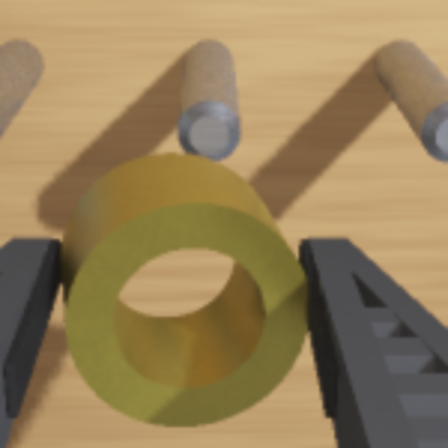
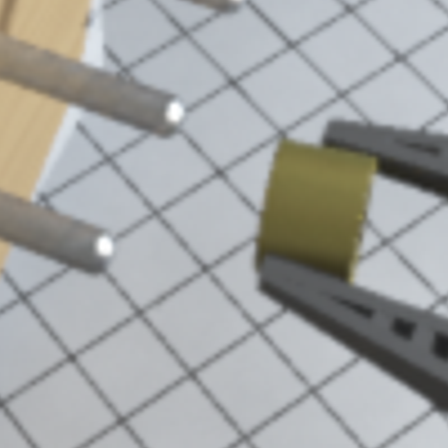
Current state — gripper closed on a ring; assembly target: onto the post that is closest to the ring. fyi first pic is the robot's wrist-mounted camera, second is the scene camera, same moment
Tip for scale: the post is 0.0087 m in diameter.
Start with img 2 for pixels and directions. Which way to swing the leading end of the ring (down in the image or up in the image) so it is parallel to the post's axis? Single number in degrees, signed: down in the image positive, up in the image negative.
-7
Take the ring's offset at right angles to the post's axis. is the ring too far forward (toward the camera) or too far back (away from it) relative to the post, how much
too far back, 5 mm
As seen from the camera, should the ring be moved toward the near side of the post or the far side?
near
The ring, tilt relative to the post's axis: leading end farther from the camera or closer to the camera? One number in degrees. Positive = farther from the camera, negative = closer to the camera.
-5
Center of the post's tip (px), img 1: (209,135)
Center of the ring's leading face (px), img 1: (169,256)
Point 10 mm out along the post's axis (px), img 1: (209,156)
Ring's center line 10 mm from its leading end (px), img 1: (179,289)
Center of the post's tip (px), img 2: (181,121)
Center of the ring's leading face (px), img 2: (268,204)
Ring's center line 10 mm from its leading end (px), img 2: (320,216)
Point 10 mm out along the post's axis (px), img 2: (229,138)
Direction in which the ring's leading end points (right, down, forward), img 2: [-0.96, -0.18, 0.22]
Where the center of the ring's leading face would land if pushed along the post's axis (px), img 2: (171,168)
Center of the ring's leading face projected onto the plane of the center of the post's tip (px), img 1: (174,202)
